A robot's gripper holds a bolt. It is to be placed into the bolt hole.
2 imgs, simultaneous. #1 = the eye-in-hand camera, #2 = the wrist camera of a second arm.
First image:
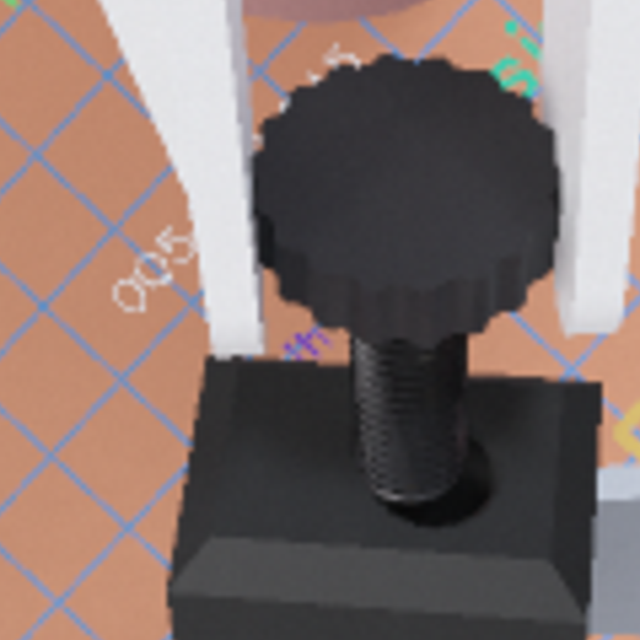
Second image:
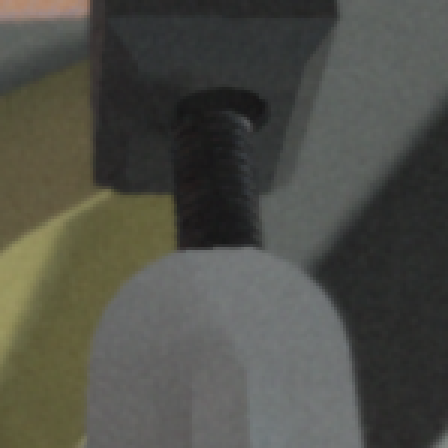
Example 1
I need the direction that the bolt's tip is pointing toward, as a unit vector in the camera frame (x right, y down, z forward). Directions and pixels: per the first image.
[-0.02, 0.56, 0.83]
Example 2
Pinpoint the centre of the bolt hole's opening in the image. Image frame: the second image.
(219, 116)
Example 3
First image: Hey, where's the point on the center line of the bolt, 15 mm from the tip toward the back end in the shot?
(407, 279)
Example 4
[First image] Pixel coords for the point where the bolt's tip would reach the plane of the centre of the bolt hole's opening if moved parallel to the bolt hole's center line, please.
(408, 461)
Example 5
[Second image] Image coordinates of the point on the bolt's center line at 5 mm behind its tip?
(215, 189)
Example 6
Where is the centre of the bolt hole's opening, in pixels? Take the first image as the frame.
(434, 471)
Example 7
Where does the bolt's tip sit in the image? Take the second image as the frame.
(210, 128)
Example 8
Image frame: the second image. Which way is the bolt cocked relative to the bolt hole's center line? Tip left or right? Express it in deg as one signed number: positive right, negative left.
0.0
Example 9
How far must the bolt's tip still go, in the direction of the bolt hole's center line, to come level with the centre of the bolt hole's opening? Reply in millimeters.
0.1 mm
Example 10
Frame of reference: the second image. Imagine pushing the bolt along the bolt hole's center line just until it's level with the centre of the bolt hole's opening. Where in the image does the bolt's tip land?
(209, 127)
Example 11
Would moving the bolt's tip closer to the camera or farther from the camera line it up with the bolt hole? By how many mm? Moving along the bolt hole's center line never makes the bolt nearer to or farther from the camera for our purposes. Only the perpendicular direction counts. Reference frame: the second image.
1.3 mm closer
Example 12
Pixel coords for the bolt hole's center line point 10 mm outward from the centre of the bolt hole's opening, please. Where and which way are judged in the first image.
(435, 356)
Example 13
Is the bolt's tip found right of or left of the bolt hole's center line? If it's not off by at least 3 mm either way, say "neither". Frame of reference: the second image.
neither
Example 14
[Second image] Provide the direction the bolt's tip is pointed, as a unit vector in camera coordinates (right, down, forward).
[-0.06, -0.81, 0.58]
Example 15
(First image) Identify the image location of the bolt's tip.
(408, 459)
